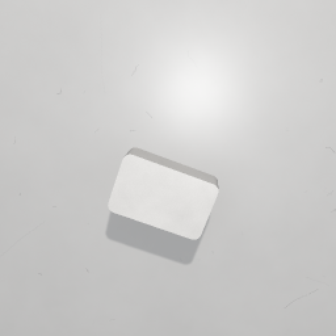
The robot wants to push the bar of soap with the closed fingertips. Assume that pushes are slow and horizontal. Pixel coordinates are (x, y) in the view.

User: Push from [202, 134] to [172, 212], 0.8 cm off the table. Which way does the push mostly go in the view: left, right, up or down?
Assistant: down

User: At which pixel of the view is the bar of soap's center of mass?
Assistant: [164, 193]

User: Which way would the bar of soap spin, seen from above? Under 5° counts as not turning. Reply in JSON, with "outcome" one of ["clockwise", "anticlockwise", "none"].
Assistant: {"outcome": "clockwise"}
